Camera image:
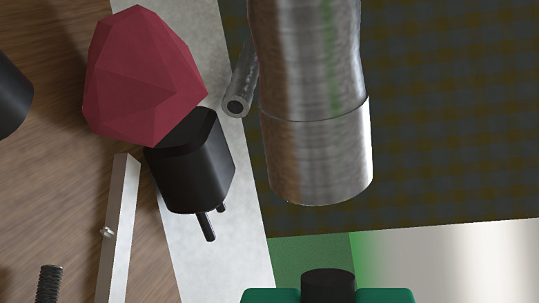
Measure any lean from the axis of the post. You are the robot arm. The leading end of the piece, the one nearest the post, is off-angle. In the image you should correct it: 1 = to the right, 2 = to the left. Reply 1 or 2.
2
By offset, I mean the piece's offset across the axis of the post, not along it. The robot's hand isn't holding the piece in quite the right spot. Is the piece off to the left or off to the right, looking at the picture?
It's off to the left.
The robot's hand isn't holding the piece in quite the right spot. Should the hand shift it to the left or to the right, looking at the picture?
It should shift it to the right.
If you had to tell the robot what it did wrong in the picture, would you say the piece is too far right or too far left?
I'd say it's too far left.
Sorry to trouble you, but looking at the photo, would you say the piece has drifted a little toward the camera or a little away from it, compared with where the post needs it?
toward
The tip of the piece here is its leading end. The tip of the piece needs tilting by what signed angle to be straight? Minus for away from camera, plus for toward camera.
+21°
